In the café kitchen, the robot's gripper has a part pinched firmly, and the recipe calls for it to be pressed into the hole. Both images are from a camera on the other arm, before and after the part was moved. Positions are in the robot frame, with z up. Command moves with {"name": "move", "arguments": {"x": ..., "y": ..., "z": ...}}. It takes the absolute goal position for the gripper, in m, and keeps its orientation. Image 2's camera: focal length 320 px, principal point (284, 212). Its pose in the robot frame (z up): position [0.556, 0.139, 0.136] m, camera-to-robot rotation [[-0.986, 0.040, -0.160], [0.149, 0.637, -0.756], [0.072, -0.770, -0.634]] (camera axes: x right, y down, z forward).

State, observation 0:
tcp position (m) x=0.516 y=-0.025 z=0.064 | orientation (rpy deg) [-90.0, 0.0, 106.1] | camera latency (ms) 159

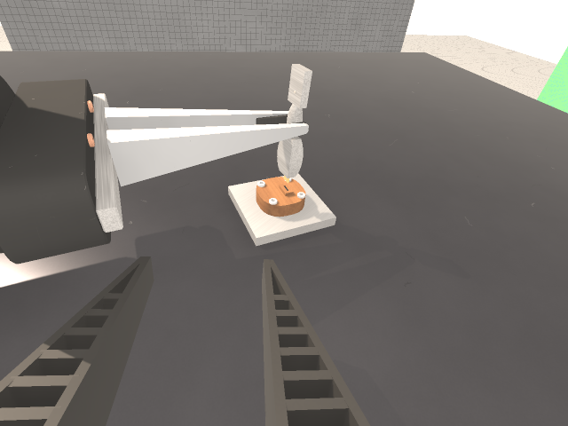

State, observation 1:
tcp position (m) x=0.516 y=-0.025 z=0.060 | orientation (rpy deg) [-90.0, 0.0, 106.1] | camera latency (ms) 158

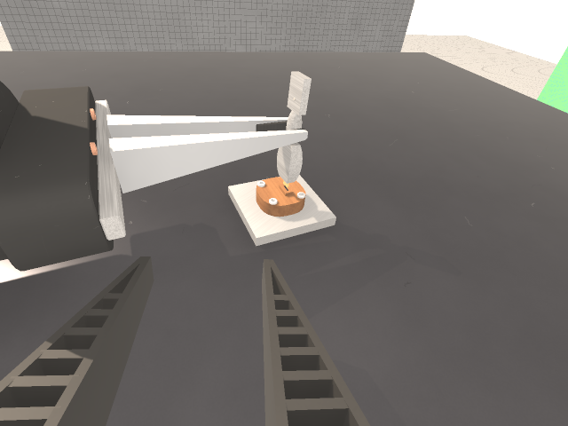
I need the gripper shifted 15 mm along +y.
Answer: {"name": "move", "arguments": {"x": 0.516, "y": -0.010, "z": 0.060}}

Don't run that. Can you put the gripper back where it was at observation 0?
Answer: {"name": "move", "arguments": {"x": 0.516, "y": -0.025, "z": 0.064}}

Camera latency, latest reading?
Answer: 158 ms
